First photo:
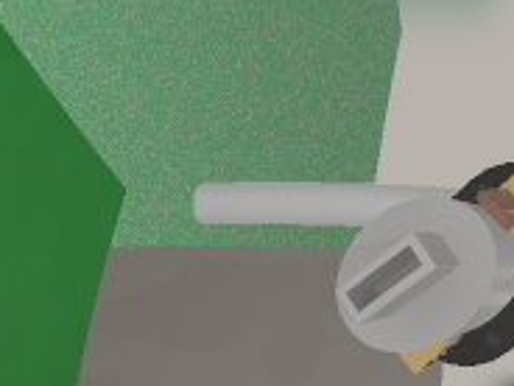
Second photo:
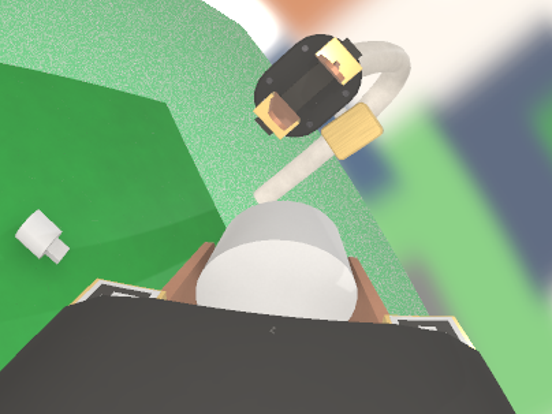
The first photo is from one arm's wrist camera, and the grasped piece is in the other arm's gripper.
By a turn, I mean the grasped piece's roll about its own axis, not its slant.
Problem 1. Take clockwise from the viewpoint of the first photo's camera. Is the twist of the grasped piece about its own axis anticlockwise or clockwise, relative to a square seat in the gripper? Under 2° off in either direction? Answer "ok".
clockwise

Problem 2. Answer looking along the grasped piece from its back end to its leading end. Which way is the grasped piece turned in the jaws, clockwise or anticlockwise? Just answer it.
anticlockwise

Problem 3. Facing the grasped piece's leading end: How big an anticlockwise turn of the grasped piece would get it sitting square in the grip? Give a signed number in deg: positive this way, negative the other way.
8

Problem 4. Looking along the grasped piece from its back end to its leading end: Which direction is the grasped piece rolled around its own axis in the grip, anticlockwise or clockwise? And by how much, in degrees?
8° anticlockwise
